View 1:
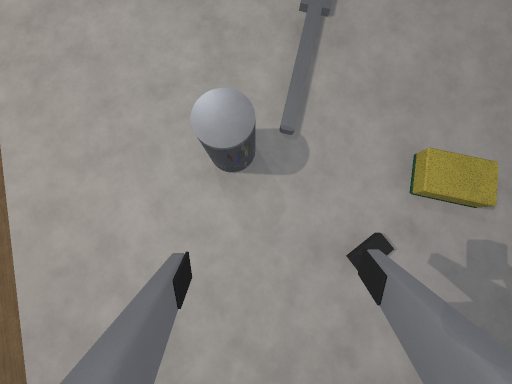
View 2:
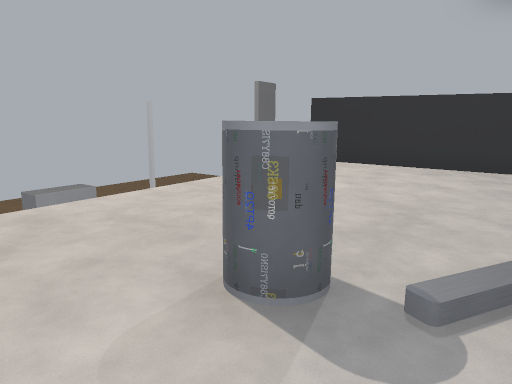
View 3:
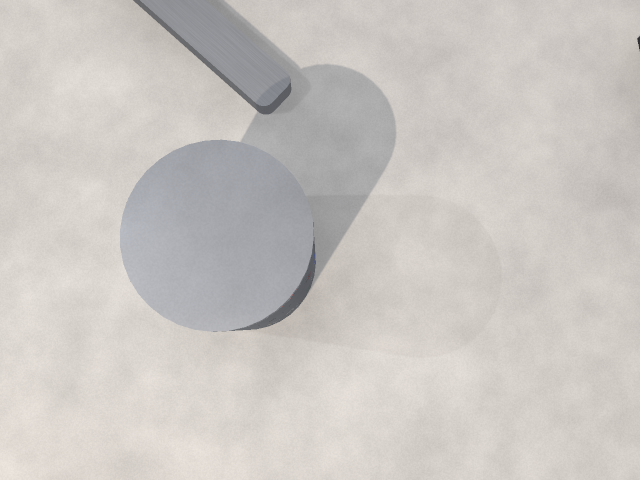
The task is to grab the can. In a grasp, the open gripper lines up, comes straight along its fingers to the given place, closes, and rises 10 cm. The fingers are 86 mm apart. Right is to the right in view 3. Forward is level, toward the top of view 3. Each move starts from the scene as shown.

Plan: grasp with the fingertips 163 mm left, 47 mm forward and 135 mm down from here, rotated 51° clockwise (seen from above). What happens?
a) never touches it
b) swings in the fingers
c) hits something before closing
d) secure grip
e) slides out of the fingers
c

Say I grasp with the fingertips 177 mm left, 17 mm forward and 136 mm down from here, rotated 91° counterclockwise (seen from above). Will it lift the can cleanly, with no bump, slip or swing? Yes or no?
No

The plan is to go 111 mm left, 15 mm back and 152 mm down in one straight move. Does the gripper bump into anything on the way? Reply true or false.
false

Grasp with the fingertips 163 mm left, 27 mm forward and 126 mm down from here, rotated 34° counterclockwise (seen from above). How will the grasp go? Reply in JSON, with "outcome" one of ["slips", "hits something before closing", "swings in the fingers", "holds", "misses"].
{"outcome": "holds"}

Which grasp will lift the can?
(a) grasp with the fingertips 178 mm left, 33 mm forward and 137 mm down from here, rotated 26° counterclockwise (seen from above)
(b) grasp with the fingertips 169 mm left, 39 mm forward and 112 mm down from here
(a)

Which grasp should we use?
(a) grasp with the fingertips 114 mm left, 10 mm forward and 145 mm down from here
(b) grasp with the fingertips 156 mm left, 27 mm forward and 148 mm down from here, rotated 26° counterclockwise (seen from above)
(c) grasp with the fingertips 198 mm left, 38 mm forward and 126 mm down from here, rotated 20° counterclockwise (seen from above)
(b)

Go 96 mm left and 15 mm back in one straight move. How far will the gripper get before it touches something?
All the way

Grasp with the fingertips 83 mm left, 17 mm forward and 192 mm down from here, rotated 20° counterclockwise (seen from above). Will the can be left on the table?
Yes

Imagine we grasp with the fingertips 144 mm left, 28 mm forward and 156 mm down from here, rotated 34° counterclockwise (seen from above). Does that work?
Yes

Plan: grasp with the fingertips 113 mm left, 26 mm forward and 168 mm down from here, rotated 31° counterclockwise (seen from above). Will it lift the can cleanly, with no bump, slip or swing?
No
